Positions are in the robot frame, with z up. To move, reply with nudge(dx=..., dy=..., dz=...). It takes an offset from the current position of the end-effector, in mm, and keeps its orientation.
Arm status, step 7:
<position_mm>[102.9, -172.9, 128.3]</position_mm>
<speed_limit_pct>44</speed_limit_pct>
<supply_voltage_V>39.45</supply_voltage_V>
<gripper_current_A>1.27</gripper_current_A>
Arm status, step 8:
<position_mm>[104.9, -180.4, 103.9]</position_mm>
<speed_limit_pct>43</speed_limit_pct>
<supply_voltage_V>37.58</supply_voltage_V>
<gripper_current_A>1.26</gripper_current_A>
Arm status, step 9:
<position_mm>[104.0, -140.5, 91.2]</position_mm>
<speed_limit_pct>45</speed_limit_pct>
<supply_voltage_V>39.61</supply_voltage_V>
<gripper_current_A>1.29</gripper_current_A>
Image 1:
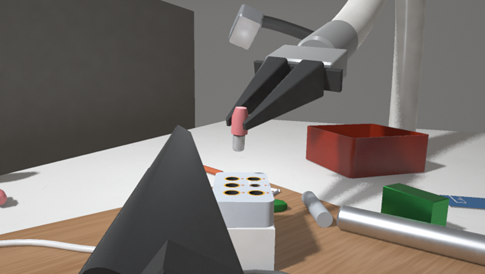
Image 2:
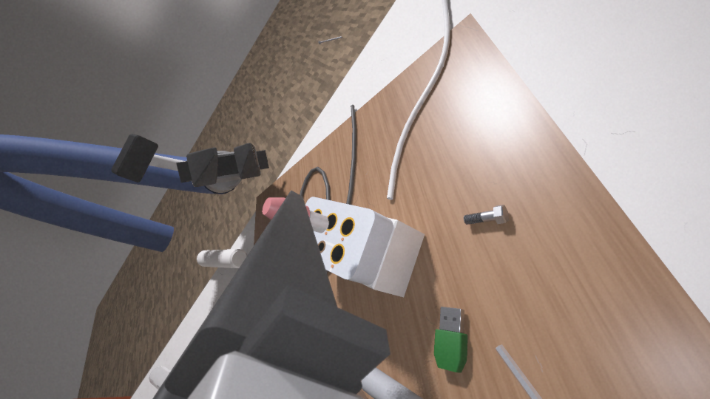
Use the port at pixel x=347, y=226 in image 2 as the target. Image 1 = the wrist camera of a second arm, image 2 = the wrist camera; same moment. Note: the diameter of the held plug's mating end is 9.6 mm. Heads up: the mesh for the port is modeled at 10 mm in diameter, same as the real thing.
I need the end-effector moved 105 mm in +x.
nudge(dx=105.0, dy=0.0, dz=0.0)
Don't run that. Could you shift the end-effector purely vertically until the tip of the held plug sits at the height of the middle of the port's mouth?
nudge(dx=0.0, dy=0.0, dz=-21.1)
